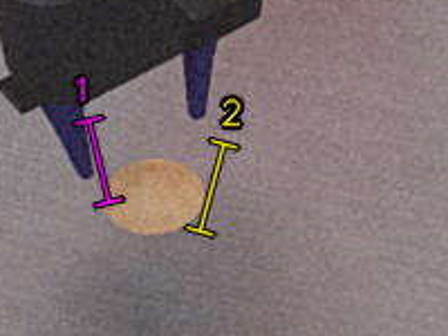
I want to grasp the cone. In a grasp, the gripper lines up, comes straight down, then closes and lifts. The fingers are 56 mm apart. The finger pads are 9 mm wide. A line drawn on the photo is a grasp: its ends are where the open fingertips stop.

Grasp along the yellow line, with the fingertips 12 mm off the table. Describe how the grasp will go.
The fingers miss it, and close on air.
